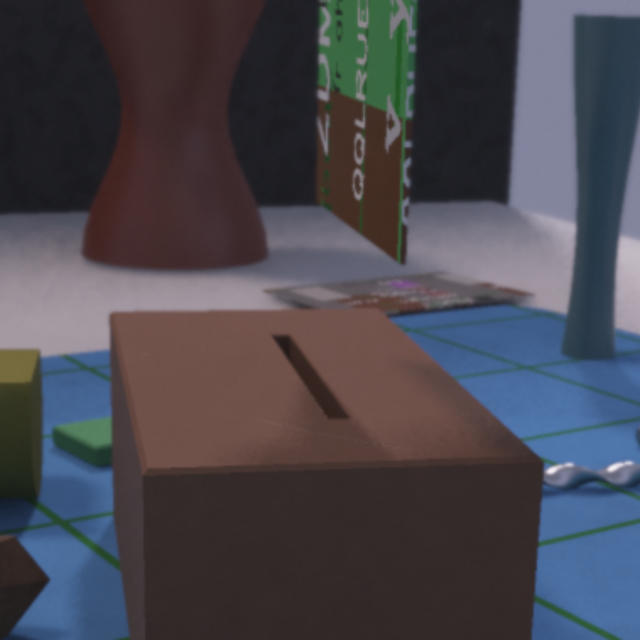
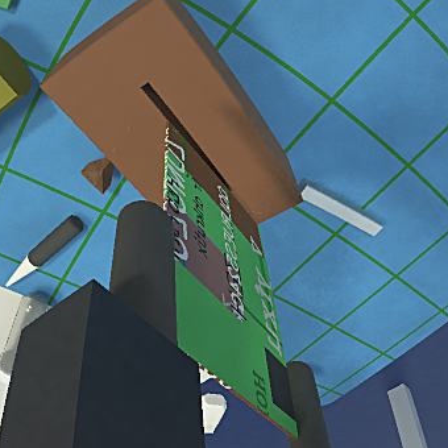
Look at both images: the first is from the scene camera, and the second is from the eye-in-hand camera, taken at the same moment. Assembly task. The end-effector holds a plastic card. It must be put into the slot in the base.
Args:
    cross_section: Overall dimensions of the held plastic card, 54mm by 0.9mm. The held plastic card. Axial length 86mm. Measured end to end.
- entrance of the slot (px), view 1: (307,371)
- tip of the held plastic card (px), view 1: (356,230)
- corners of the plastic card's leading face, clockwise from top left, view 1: (317,203), (323,203), (403,263), (397,263)
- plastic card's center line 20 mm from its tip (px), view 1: (360,98)
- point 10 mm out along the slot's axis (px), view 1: (308,311)
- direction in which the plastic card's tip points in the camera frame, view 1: [-0.03, 0.94, 0.33]
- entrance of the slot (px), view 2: (189,141)
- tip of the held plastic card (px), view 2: (216,177)
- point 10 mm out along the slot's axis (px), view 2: (190,153)
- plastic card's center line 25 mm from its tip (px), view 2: (222,221)
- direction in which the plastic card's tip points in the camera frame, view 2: [-0.04, -0.79, 0.61]
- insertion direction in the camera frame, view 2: [-0.03, -0.77, 0.64]
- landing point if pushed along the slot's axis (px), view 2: (213,145)
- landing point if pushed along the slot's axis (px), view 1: (351,380)
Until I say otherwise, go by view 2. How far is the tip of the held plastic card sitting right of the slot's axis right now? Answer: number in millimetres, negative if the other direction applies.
8.6
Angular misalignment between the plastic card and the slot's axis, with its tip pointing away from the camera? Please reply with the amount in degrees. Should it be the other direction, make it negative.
-2
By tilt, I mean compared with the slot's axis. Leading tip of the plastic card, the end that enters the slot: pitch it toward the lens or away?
Away
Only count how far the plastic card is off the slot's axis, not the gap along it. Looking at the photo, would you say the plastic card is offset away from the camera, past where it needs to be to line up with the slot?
Yes
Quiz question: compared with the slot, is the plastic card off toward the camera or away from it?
Away from it
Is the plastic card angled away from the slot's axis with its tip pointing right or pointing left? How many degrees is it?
0°
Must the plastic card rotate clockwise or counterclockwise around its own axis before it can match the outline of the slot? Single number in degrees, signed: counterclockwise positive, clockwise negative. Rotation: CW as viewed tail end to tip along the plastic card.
-2
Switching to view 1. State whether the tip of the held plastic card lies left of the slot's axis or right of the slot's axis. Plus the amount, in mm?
7.3 mm right
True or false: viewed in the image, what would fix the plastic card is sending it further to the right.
False
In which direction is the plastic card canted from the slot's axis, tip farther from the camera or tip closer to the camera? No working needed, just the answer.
farther
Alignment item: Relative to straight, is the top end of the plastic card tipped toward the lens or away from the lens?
The top end is tipped 2° toward the lens.
